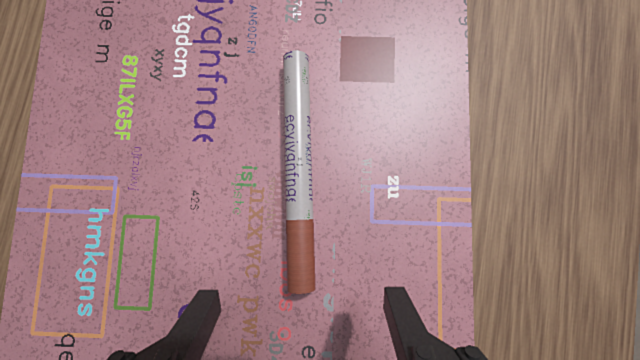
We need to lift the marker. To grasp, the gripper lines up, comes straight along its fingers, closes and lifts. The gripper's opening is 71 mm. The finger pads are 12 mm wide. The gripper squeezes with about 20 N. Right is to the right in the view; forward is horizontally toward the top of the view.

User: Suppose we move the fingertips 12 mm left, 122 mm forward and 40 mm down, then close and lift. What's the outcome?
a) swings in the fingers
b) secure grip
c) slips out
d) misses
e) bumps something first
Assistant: b
